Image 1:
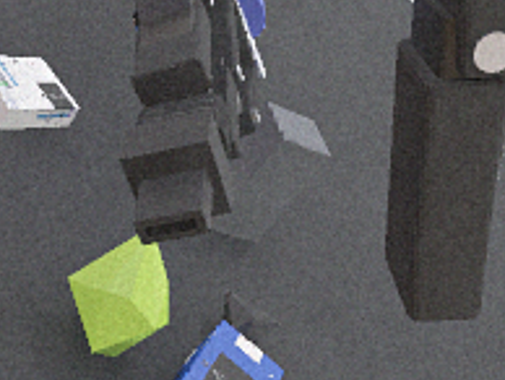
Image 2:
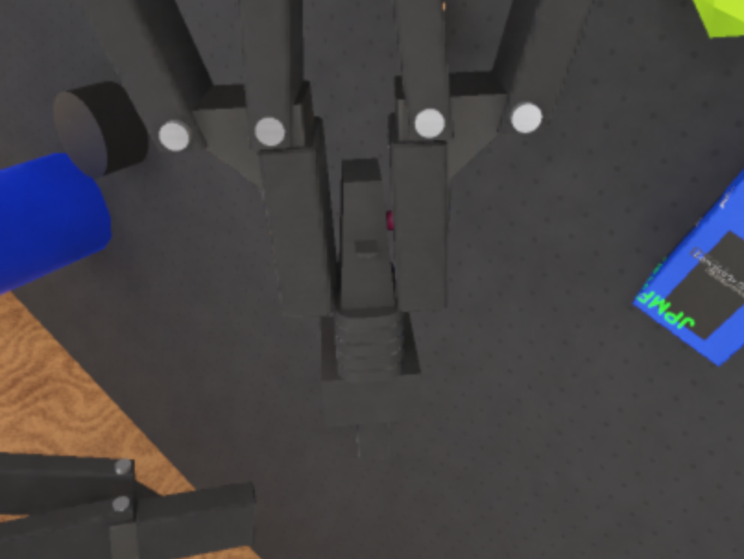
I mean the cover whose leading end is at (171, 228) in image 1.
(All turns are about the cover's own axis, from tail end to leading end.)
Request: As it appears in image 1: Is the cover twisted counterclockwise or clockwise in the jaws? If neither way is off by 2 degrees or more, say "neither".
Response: Clockwise

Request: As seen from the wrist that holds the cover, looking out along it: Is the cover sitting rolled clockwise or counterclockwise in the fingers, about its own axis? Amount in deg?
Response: 5 degrees counterclockwise

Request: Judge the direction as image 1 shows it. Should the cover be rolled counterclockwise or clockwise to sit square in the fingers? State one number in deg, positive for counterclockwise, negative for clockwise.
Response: 5

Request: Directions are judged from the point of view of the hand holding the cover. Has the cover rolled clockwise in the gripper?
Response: No
